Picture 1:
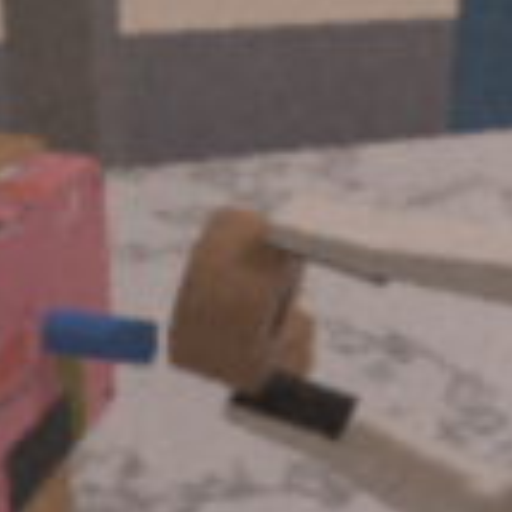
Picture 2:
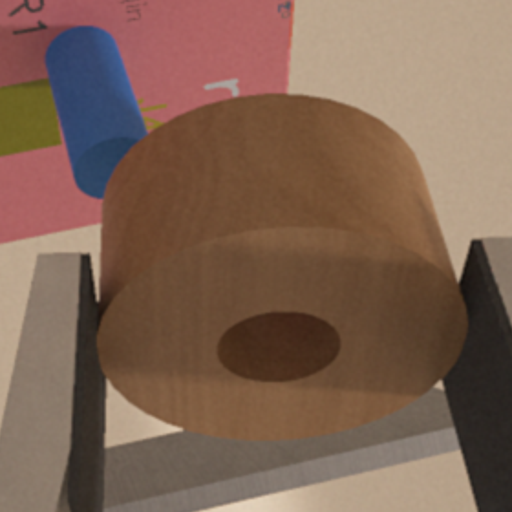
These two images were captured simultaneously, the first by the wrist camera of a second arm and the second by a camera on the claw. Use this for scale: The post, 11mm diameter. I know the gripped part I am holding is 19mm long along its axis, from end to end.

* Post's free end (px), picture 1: [150, 343]
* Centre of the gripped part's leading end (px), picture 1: [199, 286]
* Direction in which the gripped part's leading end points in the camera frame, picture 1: [-0.94, -0.33, 0.02]
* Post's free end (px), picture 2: [115, 169]
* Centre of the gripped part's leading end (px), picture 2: [260, 214]
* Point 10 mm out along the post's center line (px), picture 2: [132, 225]
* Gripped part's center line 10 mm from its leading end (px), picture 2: [269, 279]
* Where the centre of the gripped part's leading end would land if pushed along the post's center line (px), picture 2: [232, 149]
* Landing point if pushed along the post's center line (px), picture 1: [148, 280]
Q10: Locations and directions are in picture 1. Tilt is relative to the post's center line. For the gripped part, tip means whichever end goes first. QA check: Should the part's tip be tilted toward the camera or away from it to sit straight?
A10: The tip should be tilted 5° away from the camera.
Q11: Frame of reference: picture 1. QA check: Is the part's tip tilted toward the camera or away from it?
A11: The tip is tilted 5° toward the camera.
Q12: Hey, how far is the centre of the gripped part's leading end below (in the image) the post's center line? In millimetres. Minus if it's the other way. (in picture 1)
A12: -14.4
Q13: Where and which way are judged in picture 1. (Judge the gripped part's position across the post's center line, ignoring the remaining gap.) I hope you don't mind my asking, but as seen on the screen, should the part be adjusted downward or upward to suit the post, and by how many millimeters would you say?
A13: Downward, 14.4 mm
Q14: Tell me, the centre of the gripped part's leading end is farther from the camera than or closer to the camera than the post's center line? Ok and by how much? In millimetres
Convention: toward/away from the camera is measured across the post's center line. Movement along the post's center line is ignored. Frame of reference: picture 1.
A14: 6.0 mm closer
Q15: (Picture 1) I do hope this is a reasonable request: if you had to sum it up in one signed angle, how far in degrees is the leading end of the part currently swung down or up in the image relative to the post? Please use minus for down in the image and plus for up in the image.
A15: +12°
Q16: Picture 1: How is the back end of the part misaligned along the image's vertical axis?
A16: Tilted down
